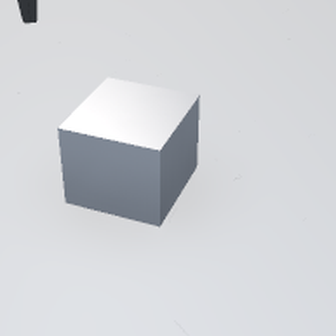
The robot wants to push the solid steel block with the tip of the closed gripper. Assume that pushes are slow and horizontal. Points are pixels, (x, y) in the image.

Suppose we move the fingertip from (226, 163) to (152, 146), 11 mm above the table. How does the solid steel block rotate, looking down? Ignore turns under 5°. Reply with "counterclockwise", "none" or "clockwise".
counterclockwise

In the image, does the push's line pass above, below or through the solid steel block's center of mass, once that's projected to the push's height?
Above it

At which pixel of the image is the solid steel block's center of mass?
(132, 148)

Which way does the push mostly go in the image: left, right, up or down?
left
